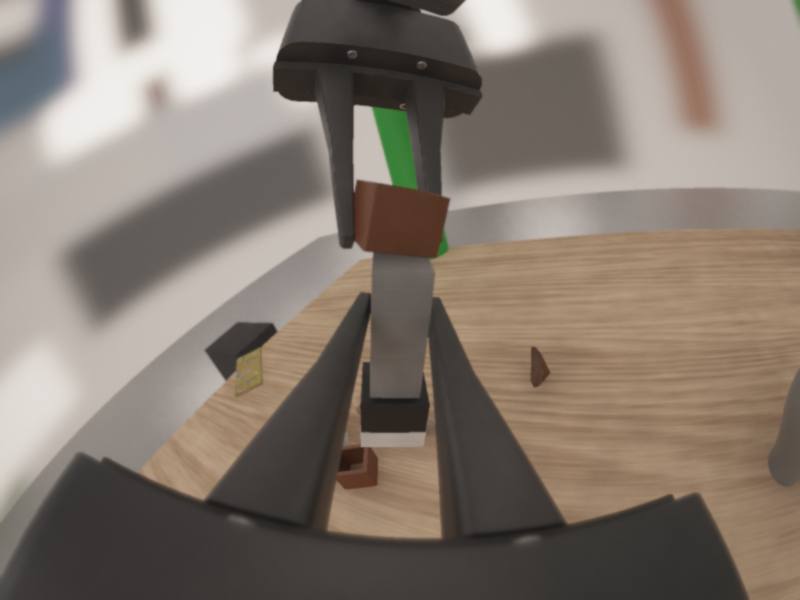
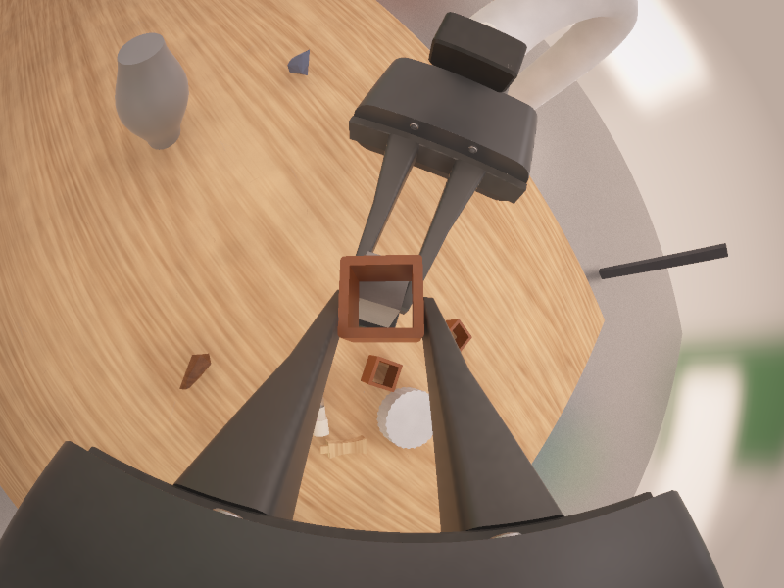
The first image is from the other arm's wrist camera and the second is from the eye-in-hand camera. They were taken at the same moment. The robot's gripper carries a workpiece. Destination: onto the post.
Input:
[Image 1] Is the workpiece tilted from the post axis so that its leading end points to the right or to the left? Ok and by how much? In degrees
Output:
Left, 7.4 degrees
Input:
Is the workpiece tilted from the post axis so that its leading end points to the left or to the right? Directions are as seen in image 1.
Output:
Left
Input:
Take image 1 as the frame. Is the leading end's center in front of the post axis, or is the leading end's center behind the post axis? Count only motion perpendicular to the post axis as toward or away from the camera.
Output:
Behind
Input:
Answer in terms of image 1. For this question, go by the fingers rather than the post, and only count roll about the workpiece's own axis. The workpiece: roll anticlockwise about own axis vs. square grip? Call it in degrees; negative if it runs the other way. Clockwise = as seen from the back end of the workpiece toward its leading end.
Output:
4.6
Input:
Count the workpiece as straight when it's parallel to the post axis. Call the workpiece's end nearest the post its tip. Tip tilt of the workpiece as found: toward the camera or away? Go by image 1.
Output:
As found, the tip is tilted 4.2° toward the camera.
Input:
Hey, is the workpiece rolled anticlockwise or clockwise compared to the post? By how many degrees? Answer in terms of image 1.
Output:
Anticlockwise, 16.2 degrees
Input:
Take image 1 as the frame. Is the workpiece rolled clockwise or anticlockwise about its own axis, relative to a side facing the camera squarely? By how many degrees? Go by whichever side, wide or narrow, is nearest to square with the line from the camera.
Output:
Anticlockwise, 20.6 degrees
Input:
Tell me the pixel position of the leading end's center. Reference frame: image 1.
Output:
[389, 244]
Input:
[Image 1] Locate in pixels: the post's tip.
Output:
[401, 261]
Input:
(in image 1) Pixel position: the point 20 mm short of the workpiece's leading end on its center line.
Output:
[400, 191]
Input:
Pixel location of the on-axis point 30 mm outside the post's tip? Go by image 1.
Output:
[407, 171]
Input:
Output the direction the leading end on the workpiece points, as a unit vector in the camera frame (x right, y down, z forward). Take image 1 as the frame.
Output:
[-0.19, 0.91, 0.37]
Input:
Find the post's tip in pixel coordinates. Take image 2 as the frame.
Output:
[383, 279]
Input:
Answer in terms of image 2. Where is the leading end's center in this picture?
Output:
[385, 307]
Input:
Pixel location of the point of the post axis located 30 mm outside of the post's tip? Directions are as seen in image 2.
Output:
[390, 252]
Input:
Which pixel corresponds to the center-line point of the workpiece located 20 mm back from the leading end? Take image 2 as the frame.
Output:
[381, 296]
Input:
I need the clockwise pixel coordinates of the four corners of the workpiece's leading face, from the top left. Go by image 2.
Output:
[351, 274], [419, 273], [421, 342], [349, 342]
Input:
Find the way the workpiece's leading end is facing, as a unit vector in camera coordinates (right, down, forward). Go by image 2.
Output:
[0.05, 0.22, 0.98]
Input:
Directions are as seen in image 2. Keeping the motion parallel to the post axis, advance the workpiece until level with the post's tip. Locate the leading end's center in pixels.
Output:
[384, 308]
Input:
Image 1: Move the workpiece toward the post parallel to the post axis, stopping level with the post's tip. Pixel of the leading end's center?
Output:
[389, 250]
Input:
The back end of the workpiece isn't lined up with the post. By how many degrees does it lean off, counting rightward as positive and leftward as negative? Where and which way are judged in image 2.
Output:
-8.4°
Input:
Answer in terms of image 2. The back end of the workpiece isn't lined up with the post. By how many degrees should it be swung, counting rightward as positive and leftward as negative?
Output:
+8.4°
